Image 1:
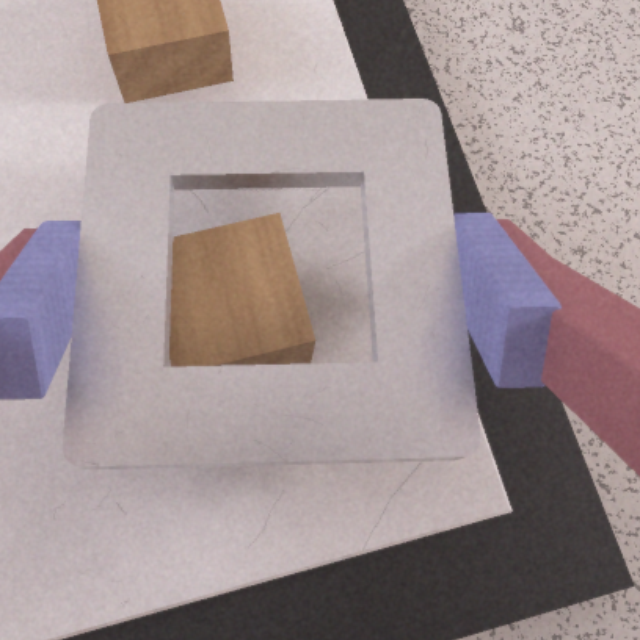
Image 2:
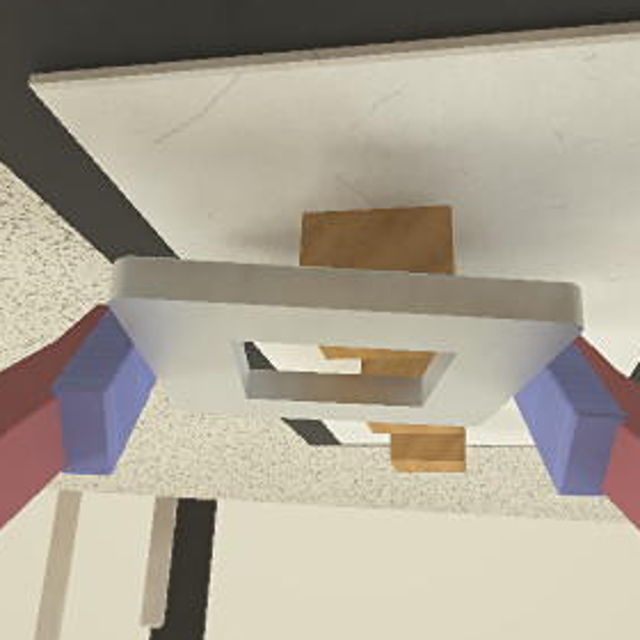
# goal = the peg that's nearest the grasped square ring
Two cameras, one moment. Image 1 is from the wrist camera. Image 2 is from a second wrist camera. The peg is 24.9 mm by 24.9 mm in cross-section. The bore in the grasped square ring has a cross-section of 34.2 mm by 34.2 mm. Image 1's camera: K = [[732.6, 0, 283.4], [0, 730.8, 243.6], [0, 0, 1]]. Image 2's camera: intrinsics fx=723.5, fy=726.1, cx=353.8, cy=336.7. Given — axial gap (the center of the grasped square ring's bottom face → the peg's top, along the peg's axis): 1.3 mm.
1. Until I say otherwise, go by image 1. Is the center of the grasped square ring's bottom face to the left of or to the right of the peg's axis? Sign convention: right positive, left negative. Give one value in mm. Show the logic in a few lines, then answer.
Leading end at [269, 275], peg at [228, 290]
Gap along the axis ≈ 1.3 mm
Pushed straight on, it lands at [269, 278]
Its miss has a component of 41.6 px right
Scale that way ≈ 5.67 px/mm
Offset = 41.6 / 5.67 = 7.3 mm
=> 7.3
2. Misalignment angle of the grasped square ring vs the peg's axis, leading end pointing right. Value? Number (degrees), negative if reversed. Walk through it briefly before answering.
Leading end at [269, 275]
10 mm back along its center line: [269, 255]
If it were straight, that would be at [269, 255]
The difference has a component of 0.0 px left
At about 6.13 px/mm, that's 0.0 / 6.13 = 0.0 mm
Its rear end leans asin(0.0 / 10) = 0° that way
=> 0
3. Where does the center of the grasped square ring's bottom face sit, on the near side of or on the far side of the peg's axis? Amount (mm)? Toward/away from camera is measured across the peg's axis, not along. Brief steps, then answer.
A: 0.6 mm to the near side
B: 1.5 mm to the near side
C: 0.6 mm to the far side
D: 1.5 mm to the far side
Image 1: leading end at [269, 275], peg at [228, 290]
Image 2: leading end at [340, 345], peg at [382, 336]
Let g be the gap along the axis, d the offset away from image 1's camera, and s the offset to the right in image 1
s ≈ 7.3 mm
In image 1 it looks 1.2 mm out along the axis: 0.32 g + 0.94 d - 0.08 s = 1.2
In image 2 it looks 1.7 mm out along the axis: 0.94 g + 0.34 d = 1.7
Solving: g = 1.3 mm, d = 1.5 mm
=> D
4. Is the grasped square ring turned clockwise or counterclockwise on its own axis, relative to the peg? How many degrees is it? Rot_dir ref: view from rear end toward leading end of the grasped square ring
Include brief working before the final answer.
Across its leading end, its midline runs from [85, 279] to [451, 272]
Matched to the peg, that would run from [87, 319] to [442, 234]
So it's rolled about 13° clockwise
=> clockwise, 13°
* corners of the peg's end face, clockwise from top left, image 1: [146, 243], [279, 212], [315, 340], [173, 376]
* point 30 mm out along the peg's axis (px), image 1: [216, 222]
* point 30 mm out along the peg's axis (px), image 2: [379, 513]
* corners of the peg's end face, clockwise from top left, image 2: [296, 311], [453, 307], [457, 357], [326, 359]
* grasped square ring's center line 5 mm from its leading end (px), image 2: [339, 372]
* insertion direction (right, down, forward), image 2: [0.03, -0.94, 0.33]
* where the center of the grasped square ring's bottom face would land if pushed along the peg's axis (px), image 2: [340, 338]
